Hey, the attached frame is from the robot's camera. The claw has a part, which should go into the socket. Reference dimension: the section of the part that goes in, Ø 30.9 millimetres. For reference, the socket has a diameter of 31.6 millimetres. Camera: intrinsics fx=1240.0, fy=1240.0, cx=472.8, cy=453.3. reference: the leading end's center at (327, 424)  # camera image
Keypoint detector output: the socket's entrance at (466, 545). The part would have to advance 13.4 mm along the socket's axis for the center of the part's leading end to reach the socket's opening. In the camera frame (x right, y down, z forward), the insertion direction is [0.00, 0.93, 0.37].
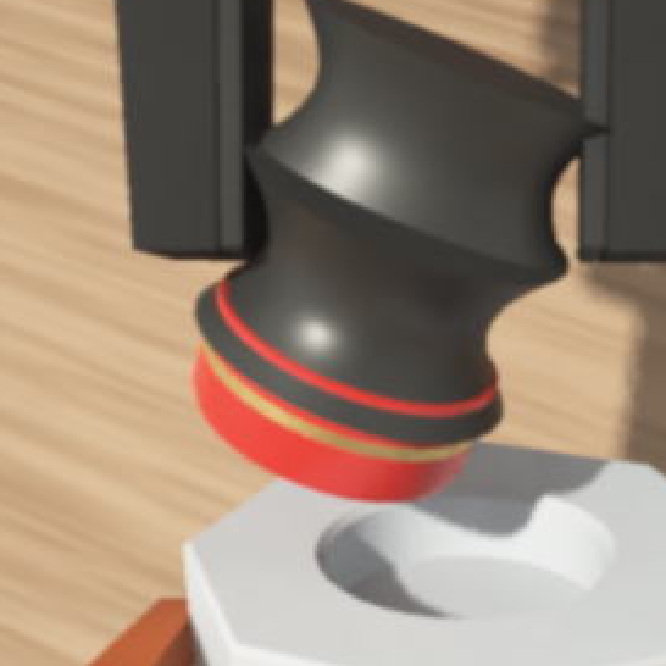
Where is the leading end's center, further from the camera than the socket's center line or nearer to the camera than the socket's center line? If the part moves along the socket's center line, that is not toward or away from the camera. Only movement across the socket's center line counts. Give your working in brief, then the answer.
Leading end at (327, 424), socket at (466, 545)
Gap along the axis ≈ 13.4 mm
Pushed straight in, it lands at (332, 535)
Its miss has a component of 14.0 px further from the camera
Scale that way ≈ 3.84 px/mm
Offset = 14.0 / 3.84 = 3.6 mm
Answer: further
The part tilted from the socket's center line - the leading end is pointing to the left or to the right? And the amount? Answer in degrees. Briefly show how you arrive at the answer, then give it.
Leading end at (327, 424)
30 mm back along its center line: (422, 173)
If it were straight, that would be at (314, 145)
The difference has a component of 108.0 px to the right
At about 10.01 px/mm, that's 108.0 / 10.01 = 10.8 mm
Its rear end leans asin(10.8 / 30) = 21° that way, so its leading end points to the left
Answer: left, 21°
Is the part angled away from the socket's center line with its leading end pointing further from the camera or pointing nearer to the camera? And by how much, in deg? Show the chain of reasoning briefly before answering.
If it were straight, the part would be seen about 70° from end-on
It's seen about 63° from end-on
Its rear end leans 70 - 63 = 7° nearer to the camera, so its leading end points further from the camera
Answer: further, 7°
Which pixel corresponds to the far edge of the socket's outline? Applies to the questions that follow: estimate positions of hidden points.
(458, 489)
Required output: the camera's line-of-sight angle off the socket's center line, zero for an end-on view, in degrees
64°
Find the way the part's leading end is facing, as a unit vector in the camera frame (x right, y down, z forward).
[-0.37, 0.82, 0.43]
